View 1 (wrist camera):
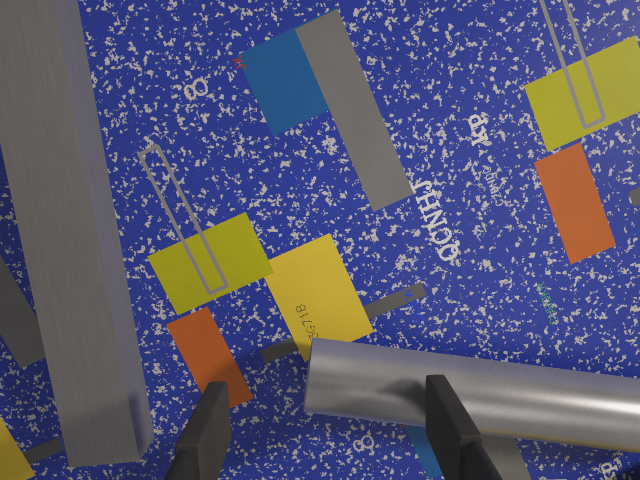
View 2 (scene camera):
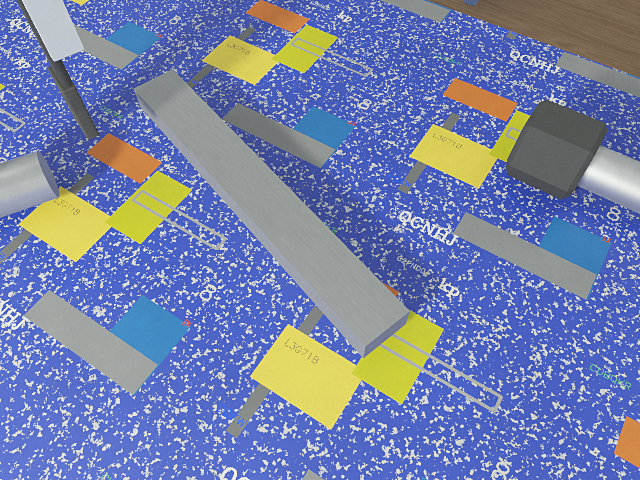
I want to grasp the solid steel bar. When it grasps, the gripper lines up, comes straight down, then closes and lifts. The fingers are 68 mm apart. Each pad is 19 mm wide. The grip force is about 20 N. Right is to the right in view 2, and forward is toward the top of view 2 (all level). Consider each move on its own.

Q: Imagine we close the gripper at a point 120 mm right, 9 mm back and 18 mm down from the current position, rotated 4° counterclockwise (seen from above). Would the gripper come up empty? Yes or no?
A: No

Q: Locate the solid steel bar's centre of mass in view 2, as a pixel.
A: (254, 193)

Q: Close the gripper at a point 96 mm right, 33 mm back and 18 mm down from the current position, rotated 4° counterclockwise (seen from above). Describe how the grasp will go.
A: A finger hits the solid steel bar on the way in.

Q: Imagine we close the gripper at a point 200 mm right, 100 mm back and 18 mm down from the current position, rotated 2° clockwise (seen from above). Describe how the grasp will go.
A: A finger catches its edge, and pushes it aside.

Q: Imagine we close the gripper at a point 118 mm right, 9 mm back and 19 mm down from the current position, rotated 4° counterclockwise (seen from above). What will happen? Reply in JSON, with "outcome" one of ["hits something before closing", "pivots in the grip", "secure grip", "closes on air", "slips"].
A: {"outcome": "secure grip"}

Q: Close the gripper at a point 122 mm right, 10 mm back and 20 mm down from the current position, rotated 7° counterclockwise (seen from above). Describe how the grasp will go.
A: It's held firmly, and lifts cleanly.

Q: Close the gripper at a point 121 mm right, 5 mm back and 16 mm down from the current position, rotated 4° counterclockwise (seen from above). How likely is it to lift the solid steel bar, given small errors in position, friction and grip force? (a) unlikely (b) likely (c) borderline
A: c

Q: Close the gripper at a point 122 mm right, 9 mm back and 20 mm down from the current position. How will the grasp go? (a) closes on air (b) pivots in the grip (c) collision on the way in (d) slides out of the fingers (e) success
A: e

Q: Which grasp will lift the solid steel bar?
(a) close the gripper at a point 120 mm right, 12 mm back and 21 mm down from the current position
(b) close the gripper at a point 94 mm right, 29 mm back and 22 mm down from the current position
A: (a)
